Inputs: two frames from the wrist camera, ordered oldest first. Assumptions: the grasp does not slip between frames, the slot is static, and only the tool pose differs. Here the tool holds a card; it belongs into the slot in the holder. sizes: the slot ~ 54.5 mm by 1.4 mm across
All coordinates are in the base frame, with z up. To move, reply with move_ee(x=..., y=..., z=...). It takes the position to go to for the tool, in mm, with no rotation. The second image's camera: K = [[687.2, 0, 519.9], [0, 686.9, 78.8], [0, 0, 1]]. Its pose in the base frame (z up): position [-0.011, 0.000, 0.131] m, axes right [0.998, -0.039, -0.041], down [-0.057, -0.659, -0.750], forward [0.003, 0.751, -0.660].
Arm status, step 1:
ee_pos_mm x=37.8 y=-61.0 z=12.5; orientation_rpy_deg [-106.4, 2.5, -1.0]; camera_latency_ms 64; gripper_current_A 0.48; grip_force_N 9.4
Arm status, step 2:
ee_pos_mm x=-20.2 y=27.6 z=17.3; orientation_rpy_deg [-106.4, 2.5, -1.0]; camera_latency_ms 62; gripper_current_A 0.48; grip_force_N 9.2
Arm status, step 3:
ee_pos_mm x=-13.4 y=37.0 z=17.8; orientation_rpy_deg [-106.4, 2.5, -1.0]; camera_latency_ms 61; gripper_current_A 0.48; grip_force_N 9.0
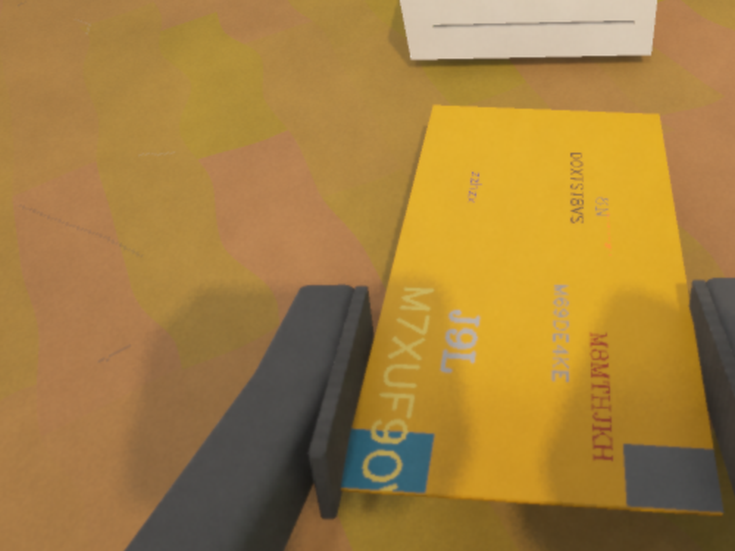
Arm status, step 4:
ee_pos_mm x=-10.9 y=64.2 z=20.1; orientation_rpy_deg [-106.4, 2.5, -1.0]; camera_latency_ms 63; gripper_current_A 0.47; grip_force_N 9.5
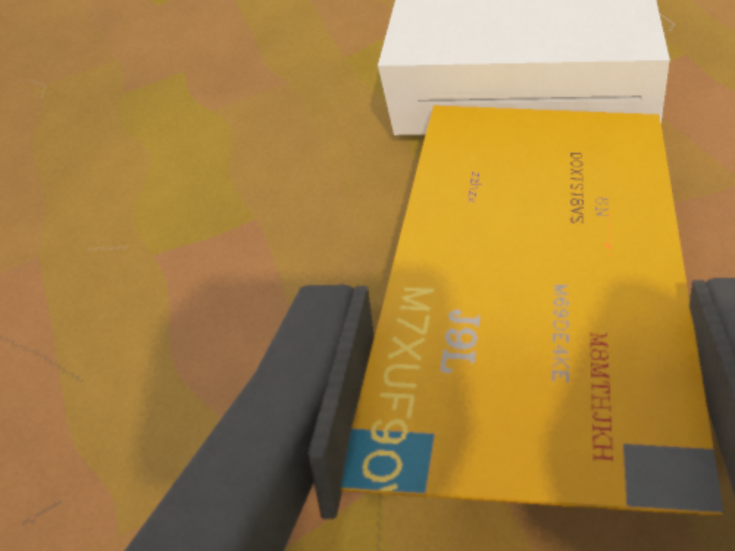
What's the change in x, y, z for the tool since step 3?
x=2.5 y=27.2 z=2.3
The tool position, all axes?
x=-10.9 y=64.2 z=20.1
